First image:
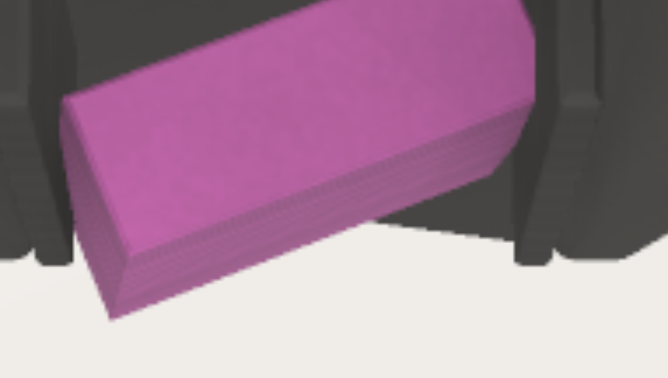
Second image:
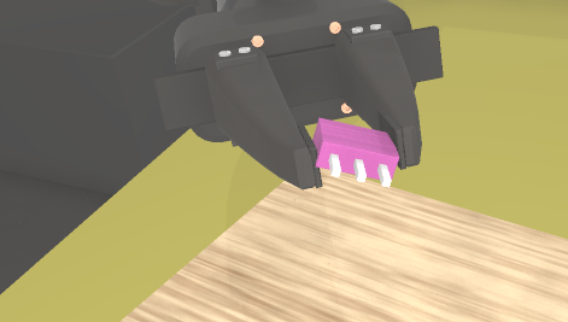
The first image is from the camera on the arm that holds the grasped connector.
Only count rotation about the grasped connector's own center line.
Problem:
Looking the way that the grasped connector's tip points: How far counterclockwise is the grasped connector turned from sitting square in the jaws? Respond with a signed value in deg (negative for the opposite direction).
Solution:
22
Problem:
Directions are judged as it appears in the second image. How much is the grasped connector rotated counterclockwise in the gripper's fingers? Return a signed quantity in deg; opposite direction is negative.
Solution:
-22
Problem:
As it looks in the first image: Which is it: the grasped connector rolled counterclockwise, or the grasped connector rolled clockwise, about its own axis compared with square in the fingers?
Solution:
Counterclockwise
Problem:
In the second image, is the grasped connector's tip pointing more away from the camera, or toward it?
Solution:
Toward
